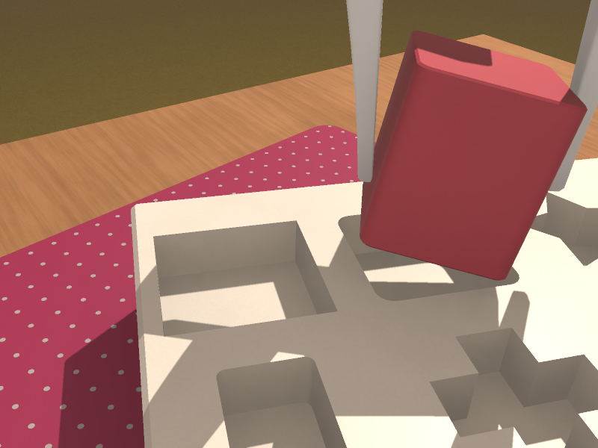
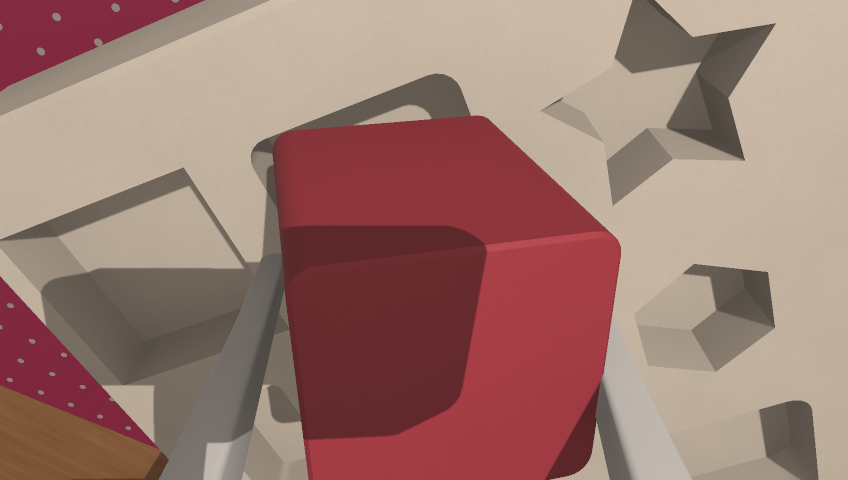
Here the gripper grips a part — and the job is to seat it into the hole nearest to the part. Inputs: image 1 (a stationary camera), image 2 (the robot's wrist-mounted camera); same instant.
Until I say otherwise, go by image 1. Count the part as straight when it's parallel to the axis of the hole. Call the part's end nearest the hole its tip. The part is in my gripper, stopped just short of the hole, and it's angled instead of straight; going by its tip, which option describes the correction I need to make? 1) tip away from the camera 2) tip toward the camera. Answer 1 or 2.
1

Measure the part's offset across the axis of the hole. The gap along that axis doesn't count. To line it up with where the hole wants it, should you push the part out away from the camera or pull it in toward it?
Push out

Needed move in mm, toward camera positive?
-1 mm

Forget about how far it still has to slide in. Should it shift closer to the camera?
No

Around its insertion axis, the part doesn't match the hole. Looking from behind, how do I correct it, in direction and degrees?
Counter-clockwise by 21.3°

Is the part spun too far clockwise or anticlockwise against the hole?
clockwise

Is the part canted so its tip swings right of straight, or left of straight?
Left

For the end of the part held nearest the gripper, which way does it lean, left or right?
right
